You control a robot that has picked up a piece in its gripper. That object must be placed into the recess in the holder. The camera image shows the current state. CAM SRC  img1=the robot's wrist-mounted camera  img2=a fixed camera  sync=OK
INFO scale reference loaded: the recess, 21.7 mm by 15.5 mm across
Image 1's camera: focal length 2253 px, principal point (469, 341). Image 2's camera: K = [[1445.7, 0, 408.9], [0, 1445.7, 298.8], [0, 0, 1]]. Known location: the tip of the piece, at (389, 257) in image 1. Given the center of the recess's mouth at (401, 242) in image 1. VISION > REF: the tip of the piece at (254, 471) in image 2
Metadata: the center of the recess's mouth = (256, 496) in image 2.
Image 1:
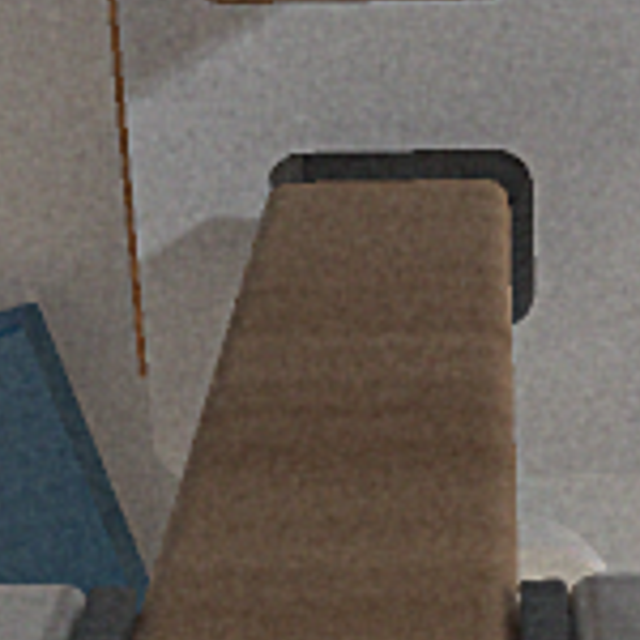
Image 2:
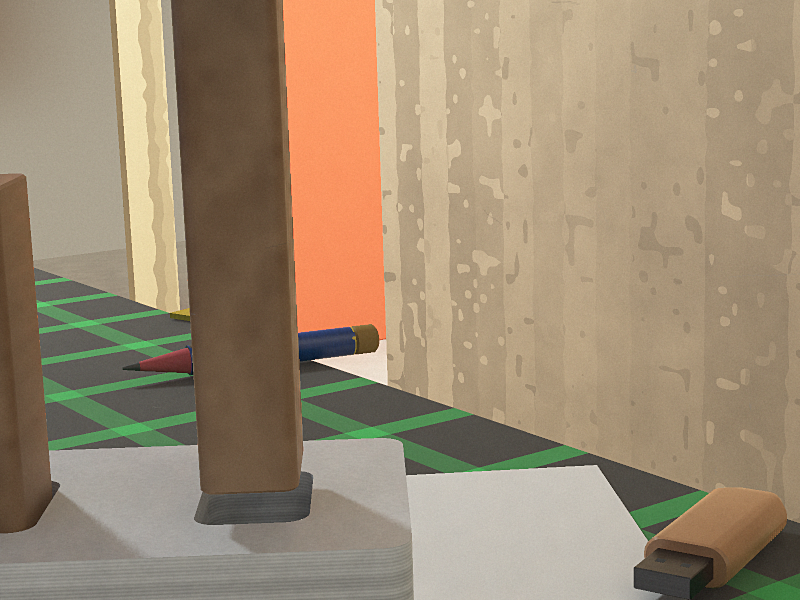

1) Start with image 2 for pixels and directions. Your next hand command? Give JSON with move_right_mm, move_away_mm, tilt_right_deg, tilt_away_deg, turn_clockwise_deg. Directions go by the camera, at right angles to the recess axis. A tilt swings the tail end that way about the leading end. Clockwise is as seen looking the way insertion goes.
{"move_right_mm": 0.1, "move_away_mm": 0.8, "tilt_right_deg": 0, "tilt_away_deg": 0, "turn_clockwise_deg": 0}
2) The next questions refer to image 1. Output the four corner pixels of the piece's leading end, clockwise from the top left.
(264, 182), (508, 176), (511, 331), (273, 336)
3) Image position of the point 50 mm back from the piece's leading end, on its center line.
(354, 533)
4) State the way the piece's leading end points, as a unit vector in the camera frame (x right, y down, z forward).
[0.01, -0.36, 0.93]
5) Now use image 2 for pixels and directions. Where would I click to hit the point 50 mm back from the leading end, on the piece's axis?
(234, 107)
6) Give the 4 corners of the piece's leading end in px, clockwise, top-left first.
(213, 452), (304, 448), (298, 492), (198, 496)
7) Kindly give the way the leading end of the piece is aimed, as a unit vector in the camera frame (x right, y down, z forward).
[0.03, 0.98, 0.20]
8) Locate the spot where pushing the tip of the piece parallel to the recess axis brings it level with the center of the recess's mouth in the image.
(255, 498)
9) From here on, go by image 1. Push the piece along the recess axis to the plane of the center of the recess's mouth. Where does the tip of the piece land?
(391, 242)
